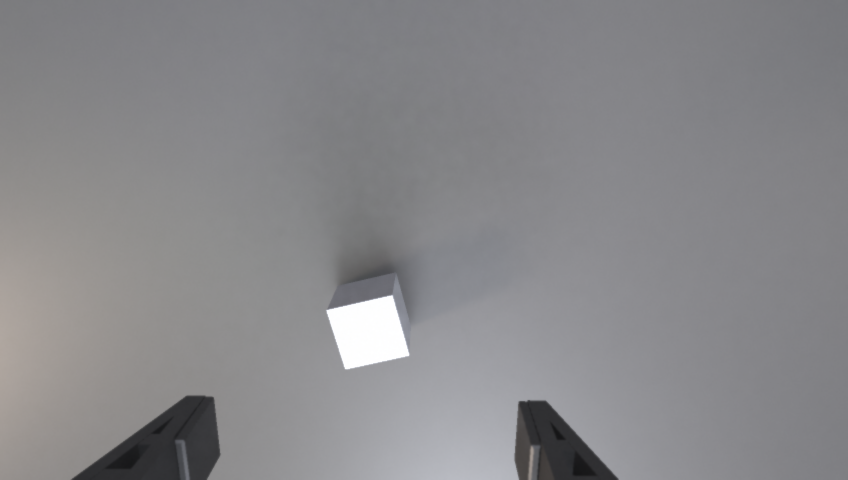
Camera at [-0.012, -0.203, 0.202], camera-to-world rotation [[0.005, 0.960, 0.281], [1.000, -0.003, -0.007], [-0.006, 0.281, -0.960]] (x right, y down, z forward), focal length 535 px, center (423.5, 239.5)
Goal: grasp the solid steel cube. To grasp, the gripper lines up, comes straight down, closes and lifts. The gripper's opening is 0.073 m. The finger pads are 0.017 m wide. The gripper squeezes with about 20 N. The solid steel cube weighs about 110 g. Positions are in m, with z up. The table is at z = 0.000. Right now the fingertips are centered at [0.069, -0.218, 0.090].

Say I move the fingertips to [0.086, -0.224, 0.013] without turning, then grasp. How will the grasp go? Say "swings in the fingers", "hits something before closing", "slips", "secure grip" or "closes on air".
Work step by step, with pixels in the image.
Open fingertips: [280, 344] and [467, 346]
Their height above the table: 0.013 m
Way in: clear.
The fingers overlap it by 0.011 m from their tips.
Width at the pads: 0.026 m
Once gripped, the pads press on it about 5° from head-on.
Weight: about 110 g
Center of mass: [371, 319], 0.009 m horizontally from the middle of where it's gripped
The pads can hold that.
Answer: secure grip
